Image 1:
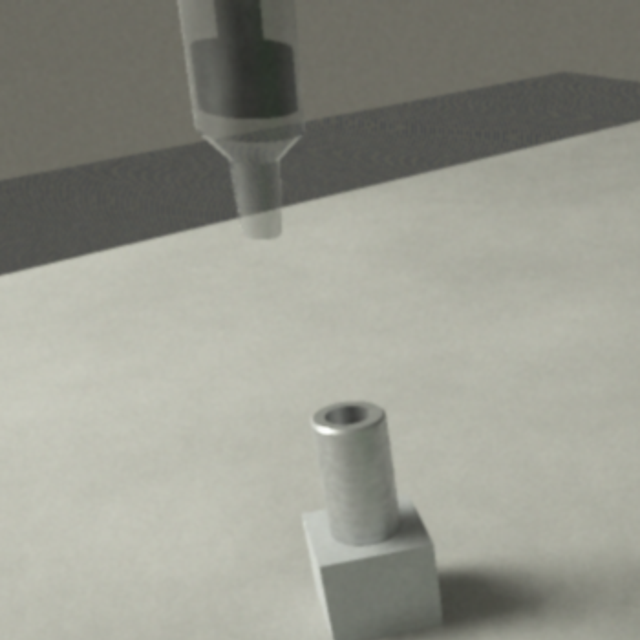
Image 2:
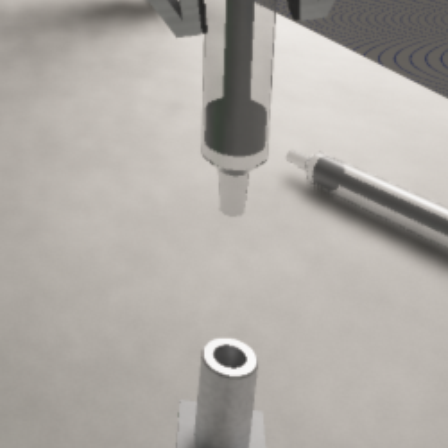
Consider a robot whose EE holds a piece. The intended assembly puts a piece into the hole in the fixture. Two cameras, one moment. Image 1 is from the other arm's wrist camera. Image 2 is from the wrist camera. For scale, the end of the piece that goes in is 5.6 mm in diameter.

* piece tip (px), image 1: (262, 233)
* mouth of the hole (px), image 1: (347, 415)
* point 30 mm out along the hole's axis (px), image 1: (309, 177)
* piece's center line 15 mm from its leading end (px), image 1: (247, 93)
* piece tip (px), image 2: (232, 209)
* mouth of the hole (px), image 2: (229, 356)
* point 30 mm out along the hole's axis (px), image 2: (245, 202)
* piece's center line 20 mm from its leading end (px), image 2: (236, 108)
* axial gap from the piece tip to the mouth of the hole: 24.7 mm
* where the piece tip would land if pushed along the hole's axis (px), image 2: (220, 330)
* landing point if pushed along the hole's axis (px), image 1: (299, 428)
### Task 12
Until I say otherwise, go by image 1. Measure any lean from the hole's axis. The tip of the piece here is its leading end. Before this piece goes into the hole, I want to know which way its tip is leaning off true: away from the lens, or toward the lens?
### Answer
Away from the lens
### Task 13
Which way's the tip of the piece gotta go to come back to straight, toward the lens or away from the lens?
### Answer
Toward
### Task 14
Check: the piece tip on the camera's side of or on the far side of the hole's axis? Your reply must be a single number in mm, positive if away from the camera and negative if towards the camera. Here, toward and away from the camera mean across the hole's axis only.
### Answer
-2.3
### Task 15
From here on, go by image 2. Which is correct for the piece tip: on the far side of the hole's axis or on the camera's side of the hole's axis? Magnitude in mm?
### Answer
6.5 mm to the far side
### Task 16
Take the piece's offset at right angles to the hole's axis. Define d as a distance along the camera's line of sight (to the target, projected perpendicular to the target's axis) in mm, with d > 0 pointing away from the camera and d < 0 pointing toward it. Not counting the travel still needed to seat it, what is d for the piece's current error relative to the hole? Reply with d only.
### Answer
6.5
